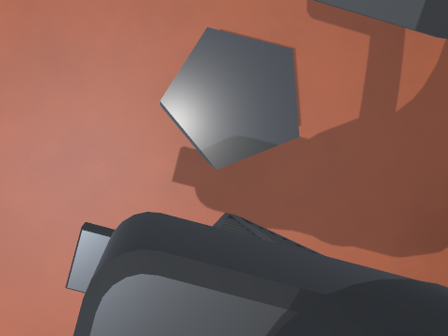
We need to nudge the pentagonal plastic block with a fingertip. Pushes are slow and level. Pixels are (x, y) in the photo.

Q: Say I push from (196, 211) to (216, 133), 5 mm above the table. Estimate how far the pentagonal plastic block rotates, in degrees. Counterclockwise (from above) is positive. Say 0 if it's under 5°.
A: 0
